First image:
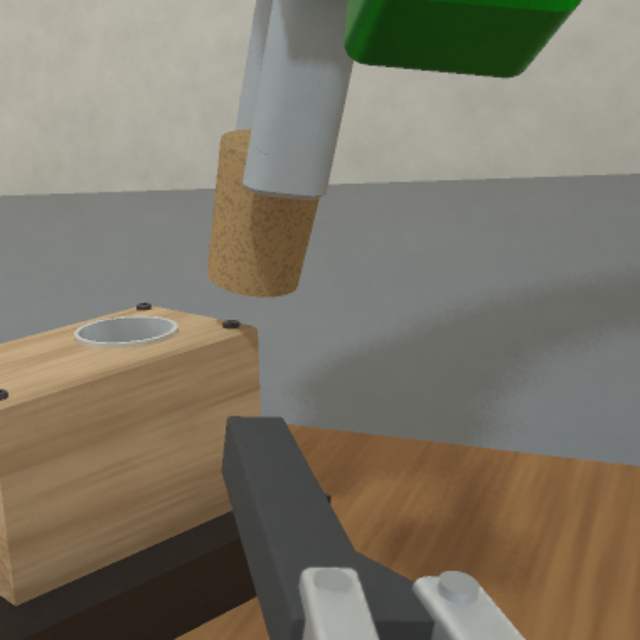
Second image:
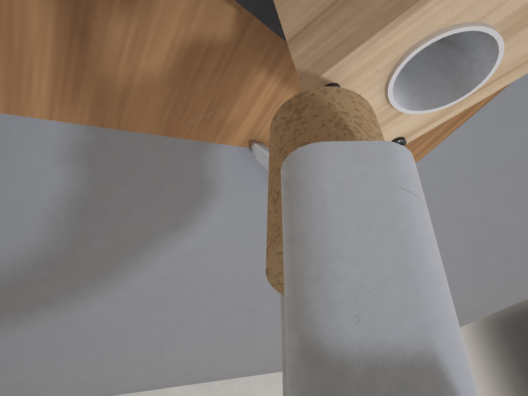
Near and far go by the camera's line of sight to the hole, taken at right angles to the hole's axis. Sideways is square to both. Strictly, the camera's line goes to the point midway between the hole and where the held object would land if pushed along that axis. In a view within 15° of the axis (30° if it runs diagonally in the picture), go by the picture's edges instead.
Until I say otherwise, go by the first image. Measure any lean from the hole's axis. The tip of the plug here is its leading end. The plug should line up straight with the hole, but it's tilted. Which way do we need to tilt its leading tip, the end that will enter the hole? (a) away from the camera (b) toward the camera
b

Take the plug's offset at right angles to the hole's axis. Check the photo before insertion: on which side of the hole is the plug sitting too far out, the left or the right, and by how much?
The right, 38.6 mm

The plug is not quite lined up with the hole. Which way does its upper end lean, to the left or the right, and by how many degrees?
To the right, 10°

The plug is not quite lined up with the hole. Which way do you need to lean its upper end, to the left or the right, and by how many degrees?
To the left, 10°

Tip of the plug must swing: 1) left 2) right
2

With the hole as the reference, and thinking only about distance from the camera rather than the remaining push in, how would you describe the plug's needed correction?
Further from the camera

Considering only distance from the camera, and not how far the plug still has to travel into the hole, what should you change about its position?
Move it farther from the camera

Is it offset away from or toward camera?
Toward
